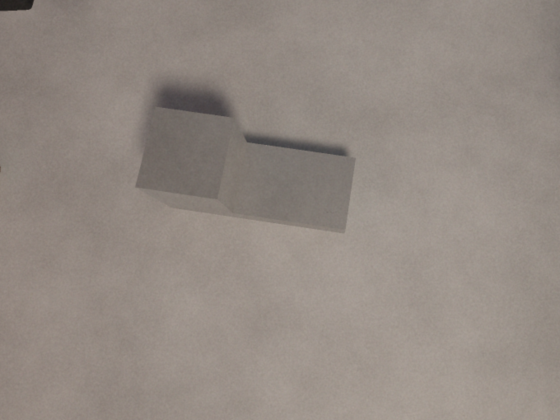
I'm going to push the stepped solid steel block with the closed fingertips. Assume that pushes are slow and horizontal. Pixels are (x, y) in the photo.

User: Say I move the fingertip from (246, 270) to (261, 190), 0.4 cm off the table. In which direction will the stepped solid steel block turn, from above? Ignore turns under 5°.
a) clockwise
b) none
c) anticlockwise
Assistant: c
